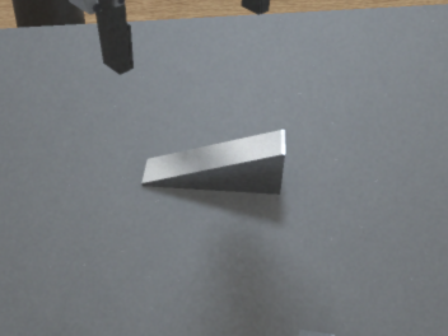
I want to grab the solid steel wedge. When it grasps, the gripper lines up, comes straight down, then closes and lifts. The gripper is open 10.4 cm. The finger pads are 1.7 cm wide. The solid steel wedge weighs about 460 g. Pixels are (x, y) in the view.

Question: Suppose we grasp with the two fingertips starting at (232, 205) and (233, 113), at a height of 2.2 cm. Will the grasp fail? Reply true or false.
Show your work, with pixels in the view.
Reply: Way in: clear.
The fingers overlap it by 0.8 cm from their tips.
Width at the pads: 2.7 cm
Once gripped, the pads press on it head-on.
Weight: about 460 g
Center of mass: (232, 165), 0.1 cm horizontally from the middle of where it's gripped
The pads can hold that.
Answer: false
